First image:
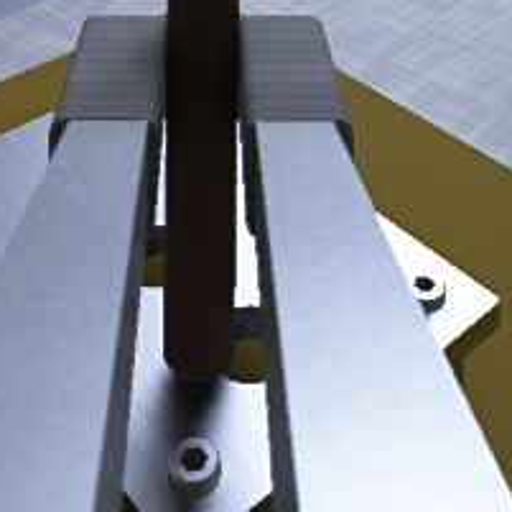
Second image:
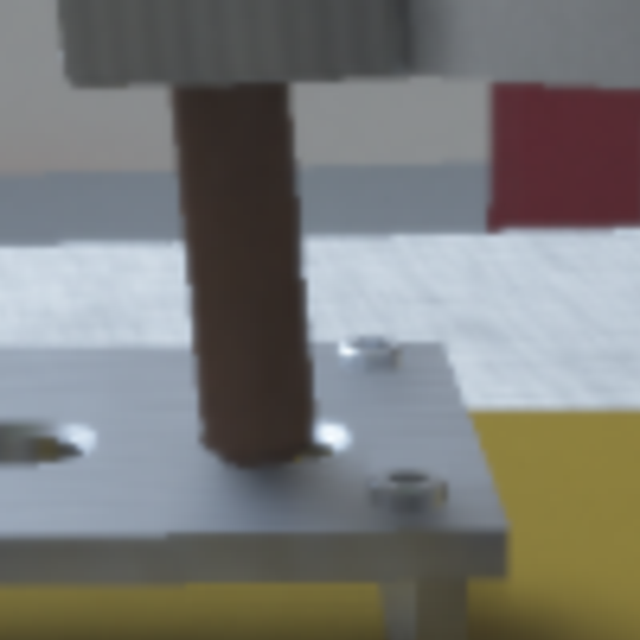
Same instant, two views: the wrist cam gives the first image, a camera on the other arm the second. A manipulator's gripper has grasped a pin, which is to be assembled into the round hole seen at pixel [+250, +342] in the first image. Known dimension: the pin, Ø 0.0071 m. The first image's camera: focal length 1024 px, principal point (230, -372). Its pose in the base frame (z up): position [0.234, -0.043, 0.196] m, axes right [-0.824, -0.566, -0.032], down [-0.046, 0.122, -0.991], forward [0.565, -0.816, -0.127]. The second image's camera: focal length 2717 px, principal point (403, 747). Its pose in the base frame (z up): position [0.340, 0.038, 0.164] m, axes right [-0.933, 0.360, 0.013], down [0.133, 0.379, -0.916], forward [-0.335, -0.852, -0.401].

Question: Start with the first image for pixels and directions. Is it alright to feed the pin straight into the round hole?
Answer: Not yet. Swing the pin's rear end 3 deg to the left and 7 deg toward the viewer, pivoting on its tip. Move the pin 5 mm to the right and 3 mm away from the viewer. Then slide it straight in.
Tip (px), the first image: (198, 364)
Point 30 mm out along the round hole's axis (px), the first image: (241, 60)
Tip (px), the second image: (261, 459)
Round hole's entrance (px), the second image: (274, 439)
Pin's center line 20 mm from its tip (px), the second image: (233, 129)
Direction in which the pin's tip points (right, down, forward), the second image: [0.07, 0.95, 0.30]
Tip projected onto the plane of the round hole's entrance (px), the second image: (261, 467)
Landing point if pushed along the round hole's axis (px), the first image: (198, 368)
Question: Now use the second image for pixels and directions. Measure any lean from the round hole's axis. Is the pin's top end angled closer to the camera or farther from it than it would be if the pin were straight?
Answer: It's angled farther from the camera.
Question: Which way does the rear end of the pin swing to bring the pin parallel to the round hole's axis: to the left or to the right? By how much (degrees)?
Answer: Right, 4 deg
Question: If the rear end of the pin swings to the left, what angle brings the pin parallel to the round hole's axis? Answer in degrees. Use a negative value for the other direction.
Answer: -4
